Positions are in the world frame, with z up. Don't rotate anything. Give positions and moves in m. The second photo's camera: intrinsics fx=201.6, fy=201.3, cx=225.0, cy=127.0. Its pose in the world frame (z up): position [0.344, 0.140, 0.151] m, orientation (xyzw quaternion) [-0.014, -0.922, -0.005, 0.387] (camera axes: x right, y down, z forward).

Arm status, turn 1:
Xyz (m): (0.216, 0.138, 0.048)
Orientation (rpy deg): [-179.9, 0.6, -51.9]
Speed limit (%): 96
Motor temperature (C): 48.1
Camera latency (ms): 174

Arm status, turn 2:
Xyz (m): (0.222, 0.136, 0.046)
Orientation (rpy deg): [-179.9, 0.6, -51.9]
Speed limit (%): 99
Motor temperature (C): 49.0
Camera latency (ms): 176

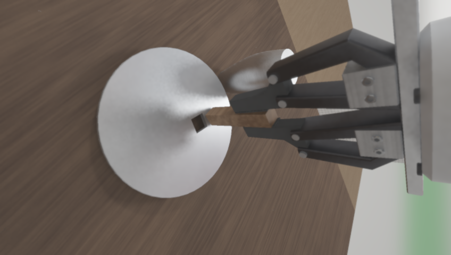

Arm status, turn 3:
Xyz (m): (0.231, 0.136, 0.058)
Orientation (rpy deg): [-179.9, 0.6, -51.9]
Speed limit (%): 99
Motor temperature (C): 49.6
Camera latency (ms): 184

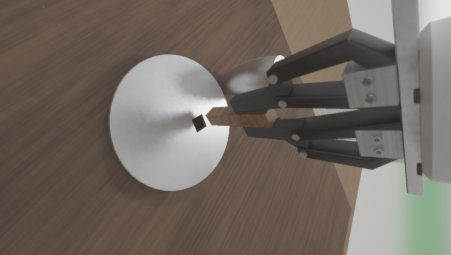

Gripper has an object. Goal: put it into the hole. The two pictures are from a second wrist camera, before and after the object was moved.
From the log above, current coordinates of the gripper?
(0.231, 0.136, 0.058)
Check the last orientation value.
[-179.9, 0.6, -51.9]
